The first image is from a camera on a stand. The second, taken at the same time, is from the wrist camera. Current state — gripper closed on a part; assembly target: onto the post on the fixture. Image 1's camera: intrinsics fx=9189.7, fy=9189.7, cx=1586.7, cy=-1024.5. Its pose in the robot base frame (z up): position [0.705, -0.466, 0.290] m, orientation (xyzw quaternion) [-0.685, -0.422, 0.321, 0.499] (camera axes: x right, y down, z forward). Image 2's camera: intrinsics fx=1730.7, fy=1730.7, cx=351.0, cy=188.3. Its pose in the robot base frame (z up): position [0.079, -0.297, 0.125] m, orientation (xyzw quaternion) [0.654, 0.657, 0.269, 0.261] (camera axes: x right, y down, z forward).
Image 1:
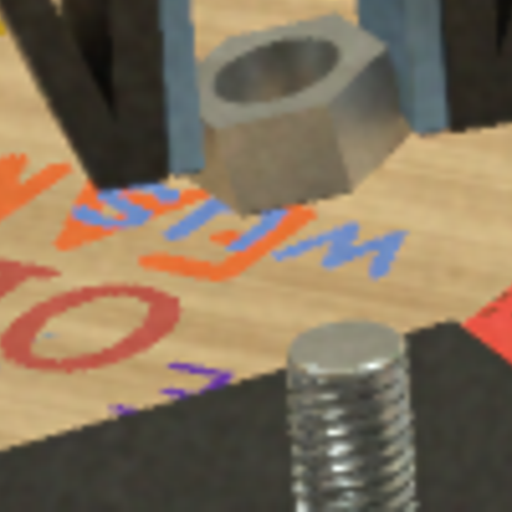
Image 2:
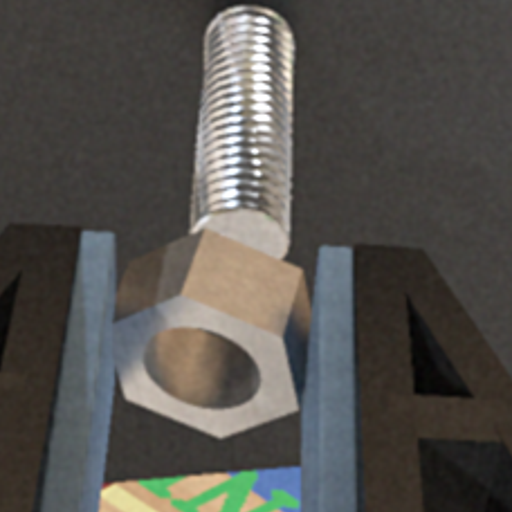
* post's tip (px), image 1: (345,344)
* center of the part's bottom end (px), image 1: (303,160)
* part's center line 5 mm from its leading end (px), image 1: (283,94)
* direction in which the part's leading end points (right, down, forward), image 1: [0.20, 0.91, 0.36]
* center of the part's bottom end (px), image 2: (225,299)
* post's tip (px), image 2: (239,244)
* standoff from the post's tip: 11 mm
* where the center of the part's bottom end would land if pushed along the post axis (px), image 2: (231,194)
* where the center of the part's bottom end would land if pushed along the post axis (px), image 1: (313,313)
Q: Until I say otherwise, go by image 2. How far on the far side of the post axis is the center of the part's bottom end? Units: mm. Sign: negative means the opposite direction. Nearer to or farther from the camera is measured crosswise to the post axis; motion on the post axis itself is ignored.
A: -6
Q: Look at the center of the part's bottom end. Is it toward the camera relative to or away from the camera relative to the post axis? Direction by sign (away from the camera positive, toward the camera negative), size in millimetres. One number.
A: -6
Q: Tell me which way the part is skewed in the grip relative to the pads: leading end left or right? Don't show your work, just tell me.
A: right
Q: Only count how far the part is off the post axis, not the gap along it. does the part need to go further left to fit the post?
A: no
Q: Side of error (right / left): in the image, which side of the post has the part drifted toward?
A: Left
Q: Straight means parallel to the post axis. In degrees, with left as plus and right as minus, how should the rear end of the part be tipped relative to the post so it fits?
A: -12°
